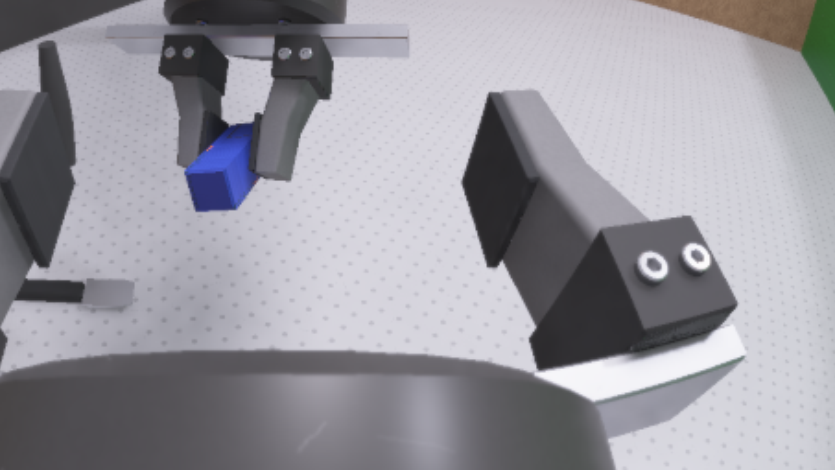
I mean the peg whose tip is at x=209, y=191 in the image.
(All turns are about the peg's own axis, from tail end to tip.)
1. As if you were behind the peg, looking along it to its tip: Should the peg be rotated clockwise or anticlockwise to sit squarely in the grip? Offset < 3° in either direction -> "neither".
Anticlockwise

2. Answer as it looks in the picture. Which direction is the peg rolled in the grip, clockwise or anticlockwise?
Anticlockwise

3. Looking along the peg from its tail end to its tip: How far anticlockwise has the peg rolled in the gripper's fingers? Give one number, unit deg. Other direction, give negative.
-9

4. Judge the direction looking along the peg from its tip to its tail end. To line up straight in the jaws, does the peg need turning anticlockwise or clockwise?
Clockwise
